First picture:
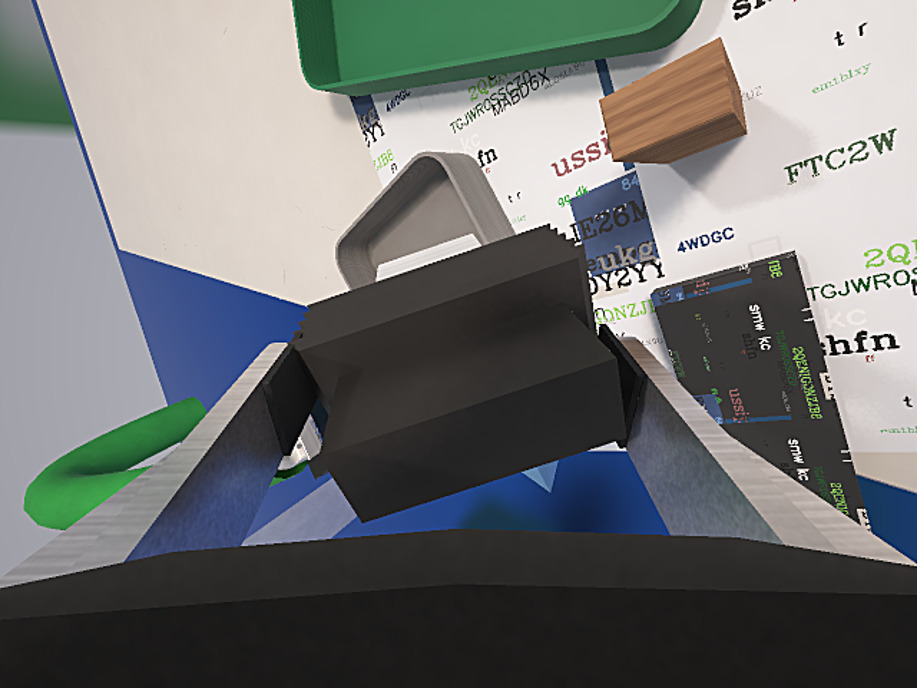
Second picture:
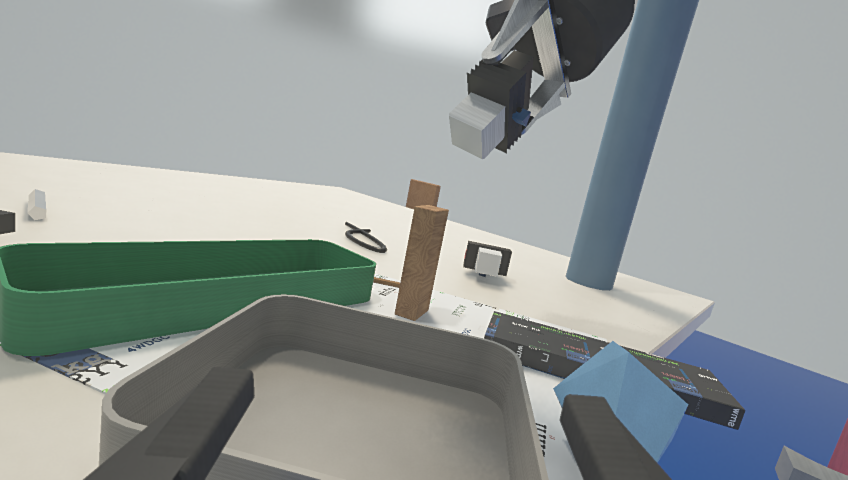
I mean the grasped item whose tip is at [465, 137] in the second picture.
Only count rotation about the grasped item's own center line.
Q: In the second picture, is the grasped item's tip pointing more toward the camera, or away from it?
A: Toward
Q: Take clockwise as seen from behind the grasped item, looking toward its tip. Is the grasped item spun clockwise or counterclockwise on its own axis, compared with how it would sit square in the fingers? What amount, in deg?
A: Counterclockwise, 16°
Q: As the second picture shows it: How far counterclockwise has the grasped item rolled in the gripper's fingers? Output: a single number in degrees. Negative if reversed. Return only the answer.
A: -16
